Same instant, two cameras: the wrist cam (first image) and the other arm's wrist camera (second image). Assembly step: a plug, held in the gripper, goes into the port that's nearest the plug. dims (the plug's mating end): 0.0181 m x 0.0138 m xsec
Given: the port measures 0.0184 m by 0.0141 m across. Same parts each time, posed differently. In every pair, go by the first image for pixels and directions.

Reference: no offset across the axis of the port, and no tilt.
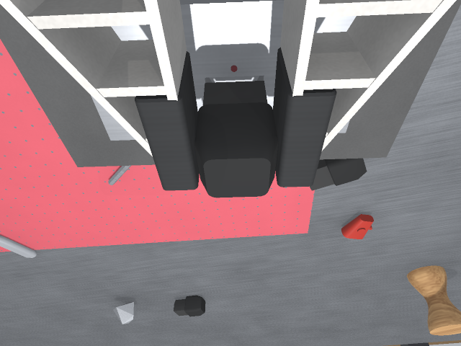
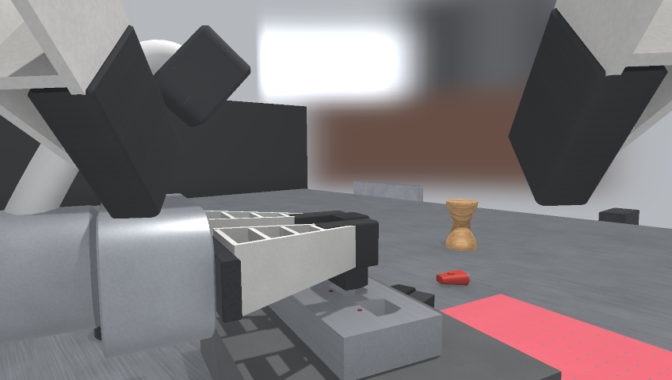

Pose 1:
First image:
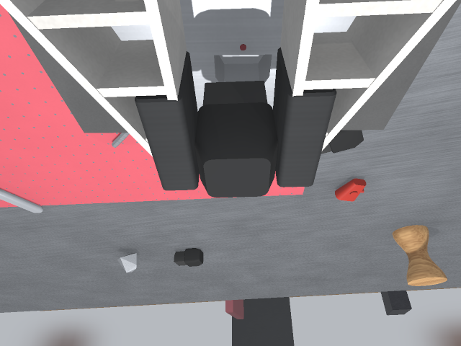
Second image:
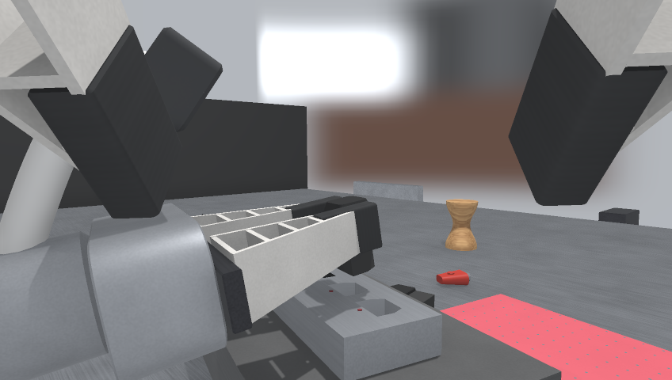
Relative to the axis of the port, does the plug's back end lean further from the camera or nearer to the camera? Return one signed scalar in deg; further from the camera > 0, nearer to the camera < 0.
-9
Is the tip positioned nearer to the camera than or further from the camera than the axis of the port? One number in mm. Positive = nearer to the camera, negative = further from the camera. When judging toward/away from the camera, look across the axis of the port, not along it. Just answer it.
-2
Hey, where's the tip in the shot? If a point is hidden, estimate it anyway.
[235, 100]
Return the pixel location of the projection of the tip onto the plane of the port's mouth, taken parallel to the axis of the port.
[234, 78]
